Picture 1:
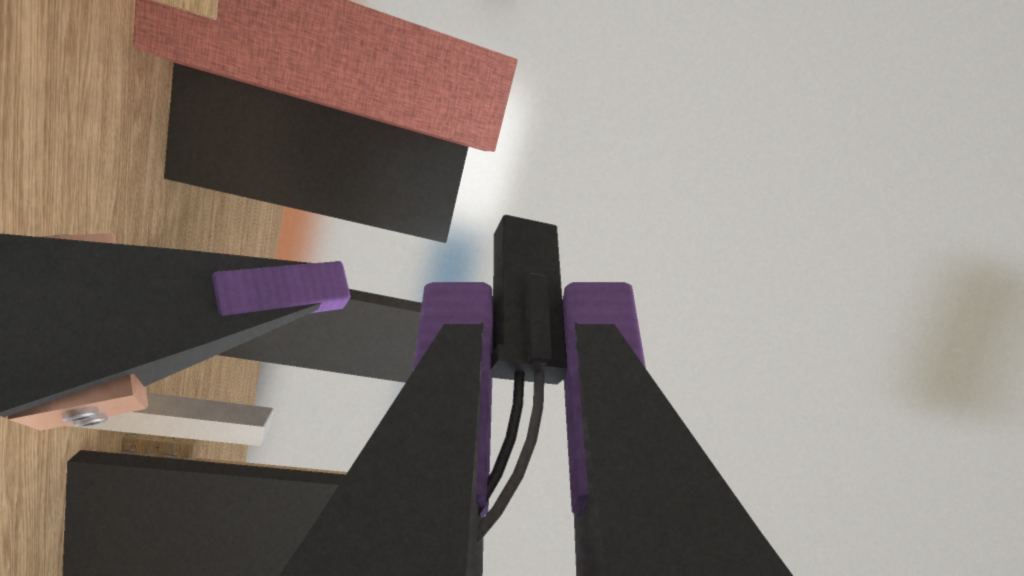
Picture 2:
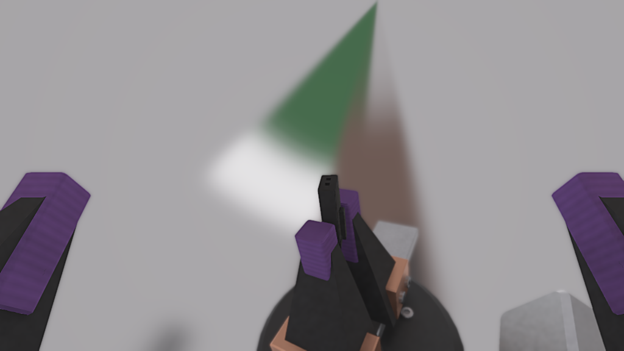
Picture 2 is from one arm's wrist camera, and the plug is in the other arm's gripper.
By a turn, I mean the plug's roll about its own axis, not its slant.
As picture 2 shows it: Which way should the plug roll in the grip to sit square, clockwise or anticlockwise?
Clockwise

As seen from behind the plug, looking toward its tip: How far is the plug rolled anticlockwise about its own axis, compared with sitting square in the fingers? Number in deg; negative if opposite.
-19

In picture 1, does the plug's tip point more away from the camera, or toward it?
Away

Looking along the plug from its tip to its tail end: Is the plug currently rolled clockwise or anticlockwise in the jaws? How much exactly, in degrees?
Anticlockwise, 19 degrees

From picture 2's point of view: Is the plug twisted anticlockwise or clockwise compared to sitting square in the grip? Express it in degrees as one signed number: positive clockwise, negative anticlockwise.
-19
